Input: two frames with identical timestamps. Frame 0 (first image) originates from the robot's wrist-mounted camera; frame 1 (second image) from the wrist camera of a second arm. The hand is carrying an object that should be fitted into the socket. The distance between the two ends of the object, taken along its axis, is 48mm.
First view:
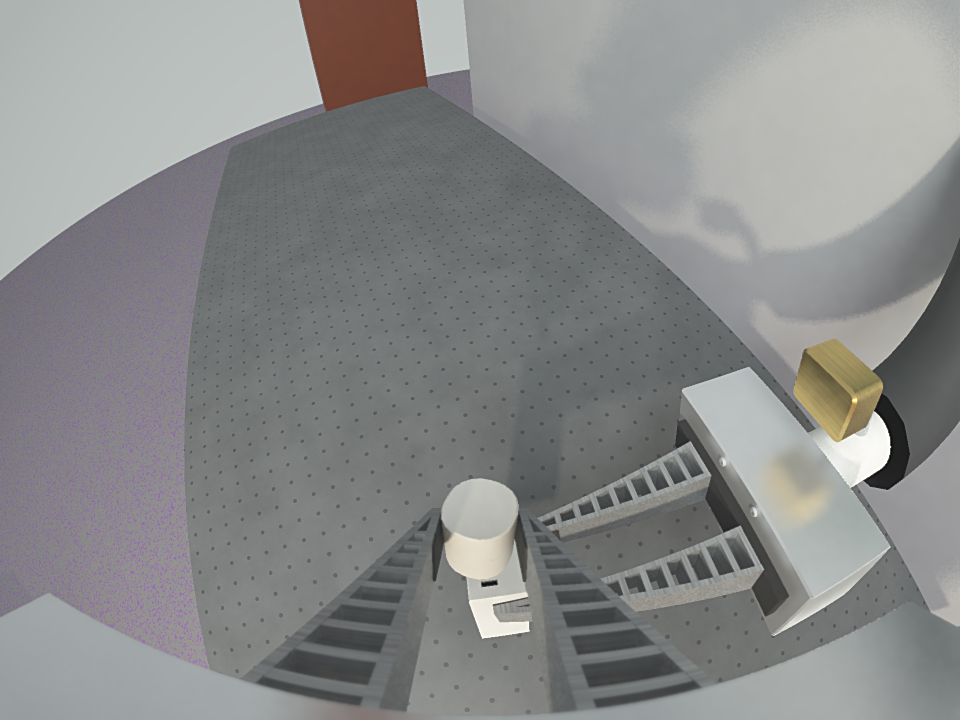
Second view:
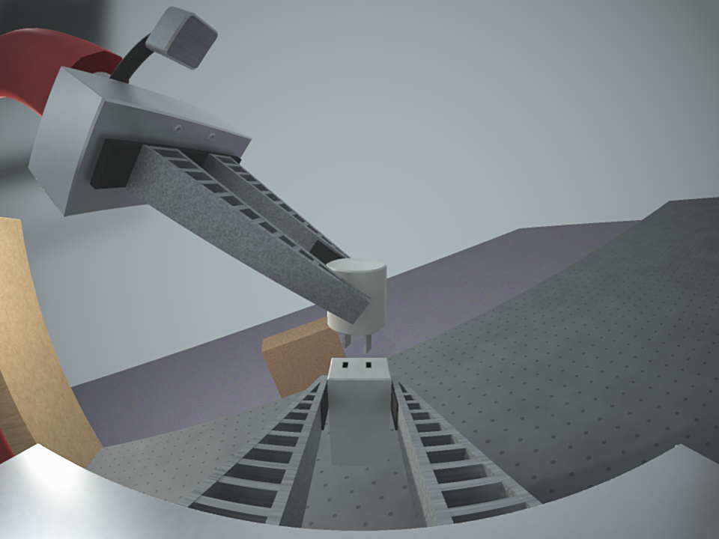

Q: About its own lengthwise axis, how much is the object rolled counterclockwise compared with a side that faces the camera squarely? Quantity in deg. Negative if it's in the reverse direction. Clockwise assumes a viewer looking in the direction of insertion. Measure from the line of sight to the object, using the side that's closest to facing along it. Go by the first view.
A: -21.2

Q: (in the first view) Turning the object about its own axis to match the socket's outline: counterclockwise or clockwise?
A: counterclockwise

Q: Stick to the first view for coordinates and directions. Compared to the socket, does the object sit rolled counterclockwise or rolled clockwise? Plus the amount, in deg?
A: clockwise, 27.6°

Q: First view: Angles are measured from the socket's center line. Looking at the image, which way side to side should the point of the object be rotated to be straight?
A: Right

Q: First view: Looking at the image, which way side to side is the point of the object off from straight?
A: Left

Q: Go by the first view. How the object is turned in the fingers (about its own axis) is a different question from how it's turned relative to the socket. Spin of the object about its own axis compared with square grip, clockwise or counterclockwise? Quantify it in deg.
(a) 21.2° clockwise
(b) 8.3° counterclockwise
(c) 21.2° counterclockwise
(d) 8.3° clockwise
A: a
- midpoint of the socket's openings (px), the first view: (487, 572)
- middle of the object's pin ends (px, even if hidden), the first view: (479, 565)
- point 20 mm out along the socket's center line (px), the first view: (483, 552)
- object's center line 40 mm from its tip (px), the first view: (480, 518)
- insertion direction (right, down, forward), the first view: [0.11, 0.82, 0.57]
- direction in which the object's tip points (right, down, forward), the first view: [-0.01, 0.82, 0.57]
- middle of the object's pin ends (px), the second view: (357, 348)
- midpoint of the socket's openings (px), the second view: (356, 365)
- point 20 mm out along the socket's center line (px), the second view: (356, 330)
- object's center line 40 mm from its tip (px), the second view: (356, 278)
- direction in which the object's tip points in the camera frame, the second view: [0.01, 0.97, 0.24]
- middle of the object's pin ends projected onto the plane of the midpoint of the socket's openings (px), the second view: (357, 362)
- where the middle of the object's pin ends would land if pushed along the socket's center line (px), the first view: (481, 572)
